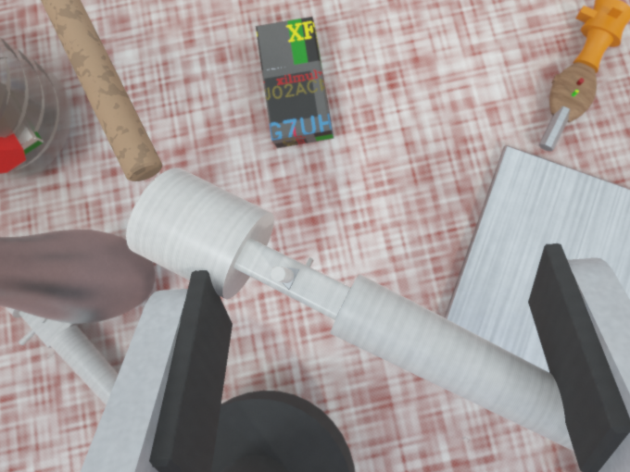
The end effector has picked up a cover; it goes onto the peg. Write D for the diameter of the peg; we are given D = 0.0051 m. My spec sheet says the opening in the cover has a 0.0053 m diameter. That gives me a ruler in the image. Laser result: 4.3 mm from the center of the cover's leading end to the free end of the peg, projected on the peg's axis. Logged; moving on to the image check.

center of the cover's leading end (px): (157, 209)
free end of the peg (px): (145, 173)
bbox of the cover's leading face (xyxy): [124, 167, 186, 251]
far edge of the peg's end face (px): (148, 179)
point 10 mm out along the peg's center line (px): (176, 235)
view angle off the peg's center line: 68°
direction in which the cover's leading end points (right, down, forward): [-0.90, -0.42, 0.12]
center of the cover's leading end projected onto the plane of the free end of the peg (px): (144, 183)
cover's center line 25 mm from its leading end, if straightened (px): (235, 368)
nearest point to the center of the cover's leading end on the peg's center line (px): (158, 199)

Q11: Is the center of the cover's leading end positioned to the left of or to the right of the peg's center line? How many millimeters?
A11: 0.7 mm left

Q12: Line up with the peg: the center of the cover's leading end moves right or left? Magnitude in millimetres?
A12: 0.7 mm right

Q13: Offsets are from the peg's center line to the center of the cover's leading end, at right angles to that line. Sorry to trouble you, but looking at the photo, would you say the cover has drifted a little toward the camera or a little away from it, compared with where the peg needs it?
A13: away

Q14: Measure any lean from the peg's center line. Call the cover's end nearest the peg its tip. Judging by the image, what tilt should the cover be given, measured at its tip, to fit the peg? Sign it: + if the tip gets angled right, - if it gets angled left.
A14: 33°

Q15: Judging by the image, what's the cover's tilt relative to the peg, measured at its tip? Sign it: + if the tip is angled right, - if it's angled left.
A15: -33°

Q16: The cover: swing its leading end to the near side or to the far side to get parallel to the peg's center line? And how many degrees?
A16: 12° to the near side

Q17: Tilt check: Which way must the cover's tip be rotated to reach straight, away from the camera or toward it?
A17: The tip must be rotated 12° toward the camera.
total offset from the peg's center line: 3.5 mm
